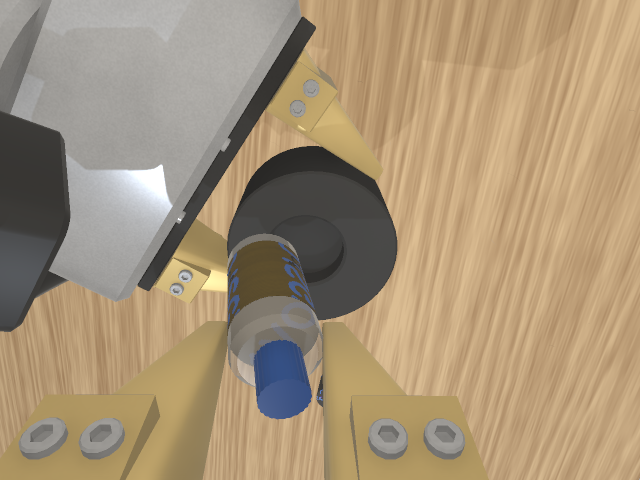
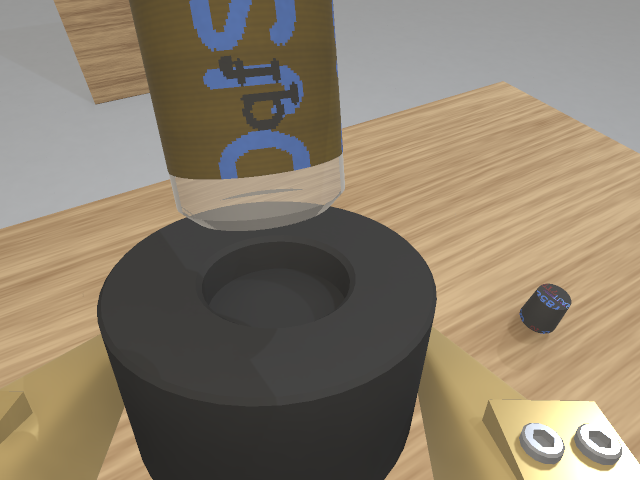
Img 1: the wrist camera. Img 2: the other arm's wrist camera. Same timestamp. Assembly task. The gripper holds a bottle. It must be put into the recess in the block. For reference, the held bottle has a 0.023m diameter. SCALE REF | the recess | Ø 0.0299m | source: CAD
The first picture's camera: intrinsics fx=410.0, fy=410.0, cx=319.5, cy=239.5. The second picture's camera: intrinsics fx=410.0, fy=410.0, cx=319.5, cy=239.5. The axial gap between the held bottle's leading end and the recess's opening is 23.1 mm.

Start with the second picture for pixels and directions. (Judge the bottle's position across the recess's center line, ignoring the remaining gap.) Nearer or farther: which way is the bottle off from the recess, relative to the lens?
Nearer
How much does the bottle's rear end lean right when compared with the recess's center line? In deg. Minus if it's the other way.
-5
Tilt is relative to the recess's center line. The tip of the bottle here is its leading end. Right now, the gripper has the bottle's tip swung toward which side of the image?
Right
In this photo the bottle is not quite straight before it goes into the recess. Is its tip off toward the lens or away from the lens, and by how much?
Toward the lens, 9°
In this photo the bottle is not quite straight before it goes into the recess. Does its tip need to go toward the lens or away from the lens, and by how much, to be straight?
Away from the lens, 9°
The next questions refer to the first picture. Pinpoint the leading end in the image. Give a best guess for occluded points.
[263, 262]
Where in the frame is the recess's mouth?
[305, 252]
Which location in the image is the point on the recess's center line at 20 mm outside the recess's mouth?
[305, 280]
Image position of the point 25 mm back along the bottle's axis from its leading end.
[270, 306]
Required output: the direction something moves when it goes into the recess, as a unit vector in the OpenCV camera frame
[-0.01, -0.46, 0.89]
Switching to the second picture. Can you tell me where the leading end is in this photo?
[264, 206]
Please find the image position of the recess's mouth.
[276, 274]
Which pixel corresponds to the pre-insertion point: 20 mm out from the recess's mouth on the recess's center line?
[273, 182]
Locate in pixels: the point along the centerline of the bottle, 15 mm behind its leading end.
[248, 94]
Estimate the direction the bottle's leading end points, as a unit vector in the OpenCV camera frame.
[0.09, 0.93, 0.37]
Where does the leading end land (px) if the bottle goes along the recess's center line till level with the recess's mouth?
[270, 330]
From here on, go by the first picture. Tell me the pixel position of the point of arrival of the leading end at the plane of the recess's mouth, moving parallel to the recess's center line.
[269, 231]
